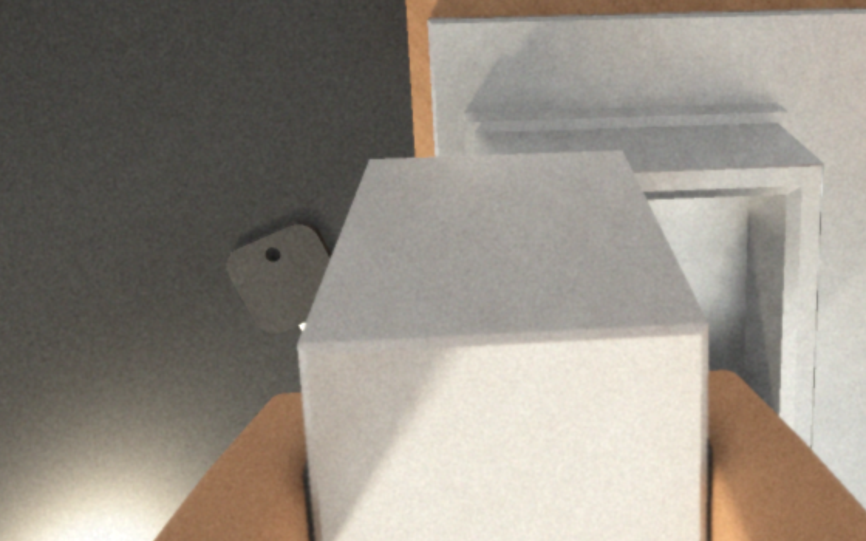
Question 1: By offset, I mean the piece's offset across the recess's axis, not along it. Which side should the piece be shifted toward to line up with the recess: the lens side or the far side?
the far side

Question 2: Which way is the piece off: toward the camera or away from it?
Toward the camera, 16.8 mm.

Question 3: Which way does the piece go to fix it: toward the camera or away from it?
Away from the camera, 16.8 mm.

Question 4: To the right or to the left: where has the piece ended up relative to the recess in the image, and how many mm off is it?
To the left, 21.9 mm

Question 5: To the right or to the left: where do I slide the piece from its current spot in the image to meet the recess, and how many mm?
To the right, 21.9 mm
